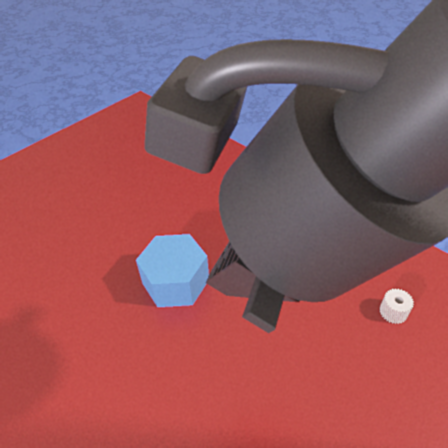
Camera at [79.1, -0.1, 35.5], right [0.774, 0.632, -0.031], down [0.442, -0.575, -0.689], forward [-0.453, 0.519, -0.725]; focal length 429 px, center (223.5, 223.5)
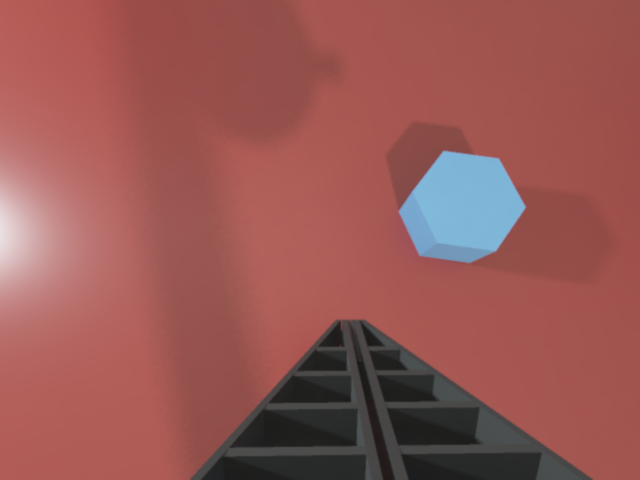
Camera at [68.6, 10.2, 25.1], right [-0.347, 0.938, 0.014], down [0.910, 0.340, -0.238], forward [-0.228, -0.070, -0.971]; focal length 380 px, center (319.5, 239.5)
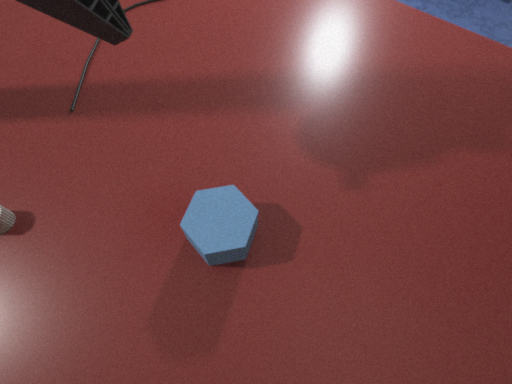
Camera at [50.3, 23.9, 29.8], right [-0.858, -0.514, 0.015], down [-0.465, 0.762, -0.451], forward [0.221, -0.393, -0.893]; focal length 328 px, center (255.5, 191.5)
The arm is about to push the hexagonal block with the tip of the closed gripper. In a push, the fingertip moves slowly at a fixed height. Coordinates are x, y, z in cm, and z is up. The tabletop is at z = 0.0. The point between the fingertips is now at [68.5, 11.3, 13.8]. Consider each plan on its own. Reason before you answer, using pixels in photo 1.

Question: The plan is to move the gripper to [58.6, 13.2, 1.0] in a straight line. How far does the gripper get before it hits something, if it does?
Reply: Path of the gripper's tip: [218, 284] to [156, 297]
Height above the table: 13.8 cm to 1.0 cm
After 14.1 cm, a finger hits the hexagonal block at [159, 283].
Answer: About 14.1 cm

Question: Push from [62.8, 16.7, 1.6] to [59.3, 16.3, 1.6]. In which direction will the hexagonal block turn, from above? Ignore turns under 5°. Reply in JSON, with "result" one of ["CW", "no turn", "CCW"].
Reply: Center of mass: [173, 270]
Path: [213, 292] to [183, 276]
The line of the push goes through the center of mass.
That leaves almost no lever to turn it.
Answer: {"result": "no turn"}
